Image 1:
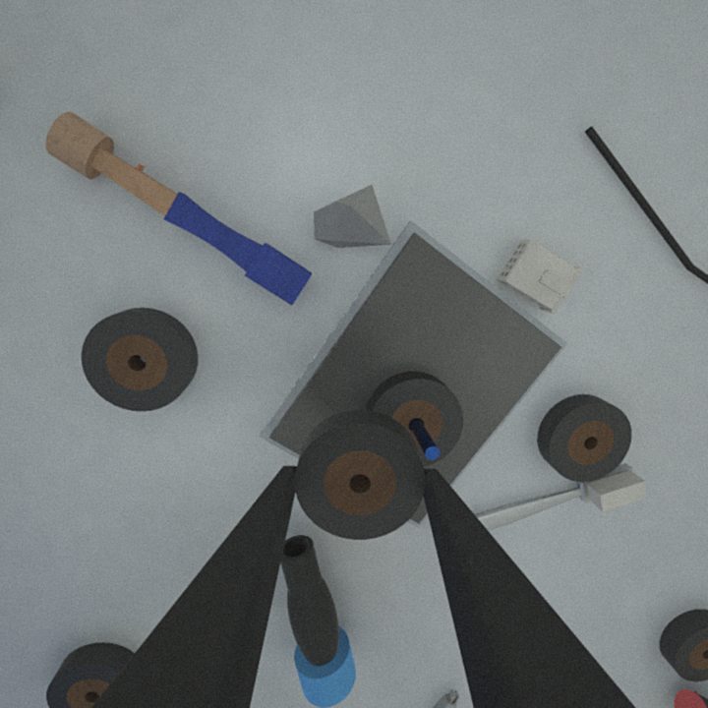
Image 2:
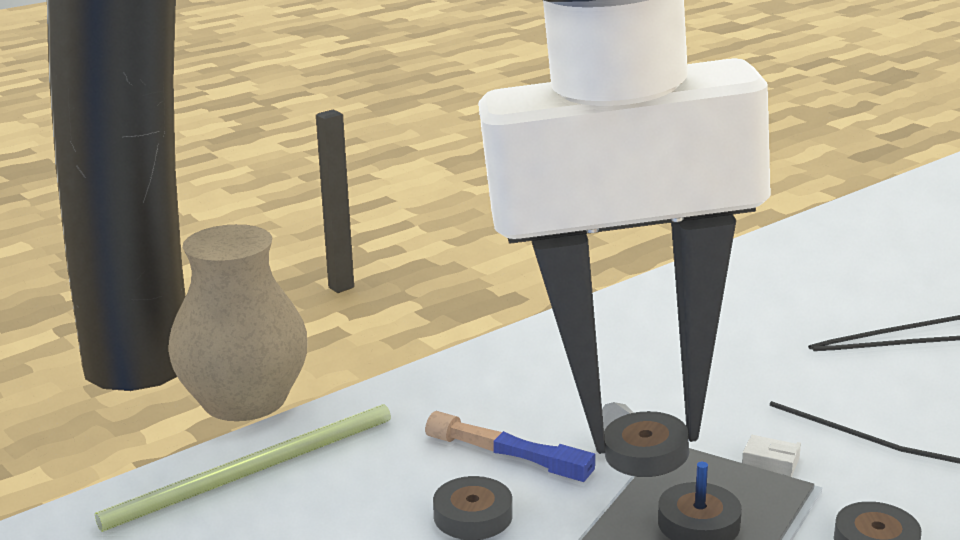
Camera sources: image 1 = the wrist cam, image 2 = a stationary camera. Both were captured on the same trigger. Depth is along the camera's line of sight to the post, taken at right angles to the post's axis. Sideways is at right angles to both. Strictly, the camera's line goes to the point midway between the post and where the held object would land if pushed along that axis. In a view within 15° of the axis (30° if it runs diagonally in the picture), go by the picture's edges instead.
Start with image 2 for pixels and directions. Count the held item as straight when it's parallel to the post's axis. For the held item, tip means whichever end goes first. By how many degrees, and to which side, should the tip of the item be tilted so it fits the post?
6° to the left
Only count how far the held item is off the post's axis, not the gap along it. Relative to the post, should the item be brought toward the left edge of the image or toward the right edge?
It should be brought toward the right edge.
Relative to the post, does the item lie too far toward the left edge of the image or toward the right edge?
It lies too far toward the left edge.
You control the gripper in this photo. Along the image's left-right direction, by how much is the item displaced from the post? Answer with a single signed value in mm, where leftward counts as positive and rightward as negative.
+24.7 mm
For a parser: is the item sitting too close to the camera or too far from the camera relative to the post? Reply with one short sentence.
It is too close to the camera.
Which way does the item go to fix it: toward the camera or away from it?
Away from the camera, 4.9 mm.
